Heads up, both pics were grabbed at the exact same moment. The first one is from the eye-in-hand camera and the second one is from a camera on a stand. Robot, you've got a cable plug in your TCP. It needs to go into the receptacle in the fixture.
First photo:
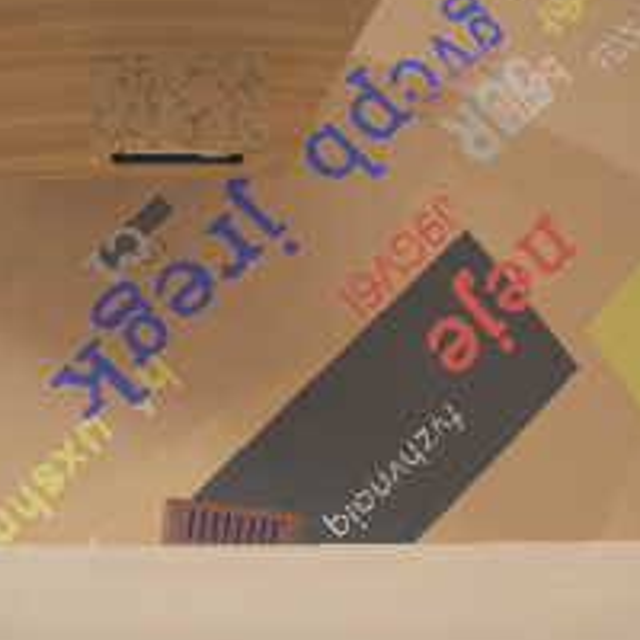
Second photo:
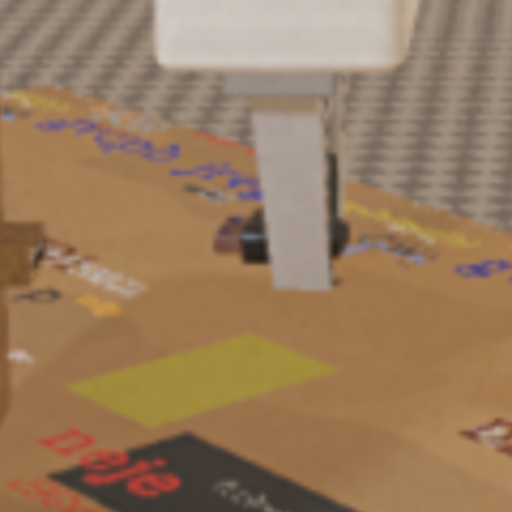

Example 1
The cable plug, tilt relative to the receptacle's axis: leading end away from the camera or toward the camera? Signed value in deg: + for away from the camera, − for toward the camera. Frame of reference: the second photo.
7
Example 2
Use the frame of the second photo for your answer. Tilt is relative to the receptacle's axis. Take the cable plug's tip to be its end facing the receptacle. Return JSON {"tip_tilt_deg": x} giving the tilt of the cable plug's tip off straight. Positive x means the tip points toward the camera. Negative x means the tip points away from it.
{"tip_tilt_deg": -7}
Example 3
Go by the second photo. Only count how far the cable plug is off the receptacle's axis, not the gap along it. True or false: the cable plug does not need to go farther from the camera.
True
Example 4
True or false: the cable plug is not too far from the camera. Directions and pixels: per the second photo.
False
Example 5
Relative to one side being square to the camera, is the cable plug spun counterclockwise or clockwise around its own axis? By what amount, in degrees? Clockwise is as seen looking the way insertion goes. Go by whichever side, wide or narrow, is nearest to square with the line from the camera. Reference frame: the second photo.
Unclear from this view: probably between 1° counterclockwise and 30° counterclockwise. I'd look again from closer, or from another side.
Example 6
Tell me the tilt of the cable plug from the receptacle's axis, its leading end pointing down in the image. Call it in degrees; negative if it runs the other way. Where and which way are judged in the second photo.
-2
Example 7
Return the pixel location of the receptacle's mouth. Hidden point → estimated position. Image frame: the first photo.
[177, 158]
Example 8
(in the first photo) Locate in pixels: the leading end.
[233, 507]
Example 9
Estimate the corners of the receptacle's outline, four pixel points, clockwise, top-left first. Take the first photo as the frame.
[110, 152], [245, 153], [241, 165], [112, 164]
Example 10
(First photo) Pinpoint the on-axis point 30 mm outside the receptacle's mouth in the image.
[177, 395]
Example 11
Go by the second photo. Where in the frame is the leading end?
[221, 233]
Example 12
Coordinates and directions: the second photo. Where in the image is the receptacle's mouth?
[37, 255]
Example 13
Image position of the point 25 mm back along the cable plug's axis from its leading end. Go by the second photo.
[324, 238]
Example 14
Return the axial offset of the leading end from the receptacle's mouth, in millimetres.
43.1 mm
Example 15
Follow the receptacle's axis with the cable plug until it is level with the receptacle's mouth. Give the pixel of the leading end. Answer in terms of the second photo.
[42, 232]
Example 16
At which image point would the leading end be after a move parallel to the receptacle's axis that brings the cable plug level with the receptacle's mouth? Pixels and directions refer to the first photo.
[233, 149]
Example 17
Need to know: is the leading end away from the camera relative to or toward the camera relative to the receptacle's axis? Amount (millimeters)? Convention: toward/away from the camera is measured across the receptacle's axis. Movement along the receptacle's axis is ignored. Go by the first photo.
toward, 3.2 mm
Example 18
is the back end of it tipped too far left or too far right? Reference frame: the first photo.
left
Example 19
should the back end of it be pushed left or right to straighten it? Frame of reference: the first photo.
right
